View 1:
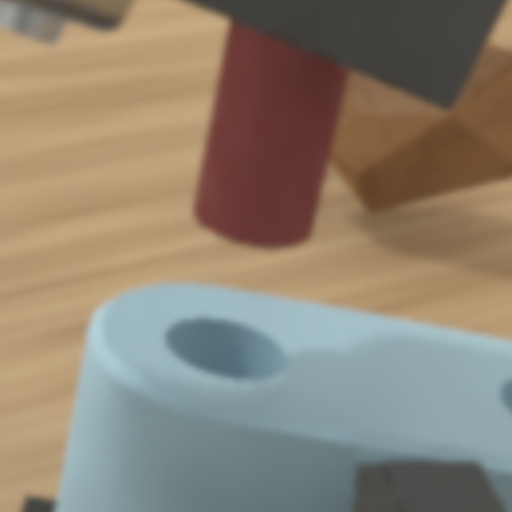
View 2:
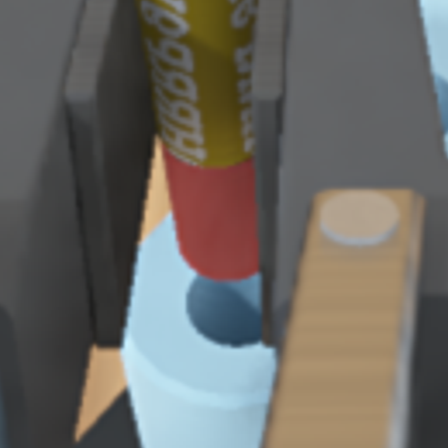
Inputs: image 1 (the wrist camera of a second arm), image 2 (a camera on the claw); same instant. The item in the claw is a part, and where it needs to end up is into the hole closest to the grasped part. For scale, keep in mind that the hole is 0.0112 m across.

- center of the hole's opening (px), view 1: (226, 348)
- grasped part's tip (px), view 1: (251, 224)
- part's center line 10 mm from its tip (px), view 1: (274, 118)
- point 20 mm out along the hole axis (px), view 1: (274, 143)
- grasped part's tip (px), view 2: (230, 237)
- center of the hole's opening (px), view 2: (239, 300)
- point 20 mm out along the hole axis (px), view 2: (226, 190)
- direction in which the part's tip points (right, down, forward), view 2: [0.00, 0.59, 0.80]
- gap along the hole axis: 12.3 mm
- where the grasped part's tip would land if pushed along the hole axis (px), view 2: (237, 302)
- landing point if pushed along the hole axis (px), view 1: (222, 347)

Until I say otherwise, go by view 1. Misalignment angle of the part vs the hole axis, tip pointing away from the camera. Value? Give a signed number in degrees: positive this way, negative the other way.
1.0

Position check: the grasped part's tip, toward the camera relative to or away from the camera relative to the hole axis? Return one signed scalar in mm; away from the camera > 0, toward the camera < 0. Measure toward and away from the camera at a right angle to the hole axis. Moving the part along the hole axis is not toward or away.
-0.1
